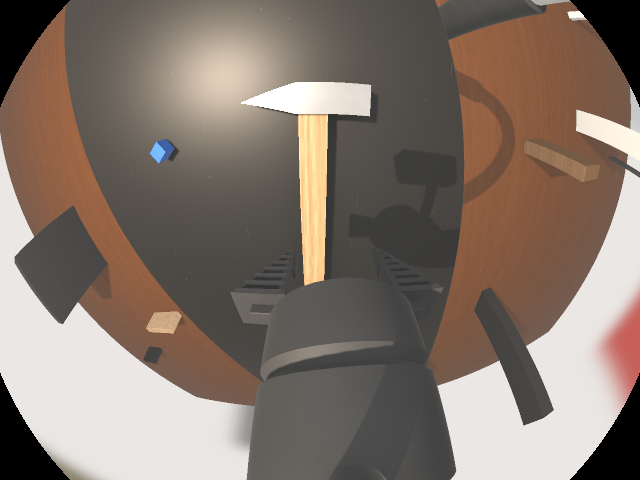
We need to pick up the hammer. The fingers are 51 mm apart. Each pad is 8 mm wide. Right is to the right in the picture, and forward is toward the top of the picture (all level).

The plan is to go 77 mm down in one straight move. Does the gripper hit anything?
No.
